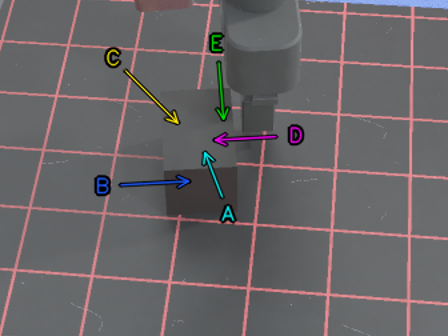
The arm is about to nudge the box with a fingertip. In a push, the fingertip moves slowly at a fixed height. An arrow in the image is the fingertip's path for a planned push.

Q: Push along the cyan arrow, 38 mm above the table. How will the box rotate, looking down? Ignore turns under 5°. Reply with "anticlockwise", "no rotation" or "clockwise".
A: no rotation
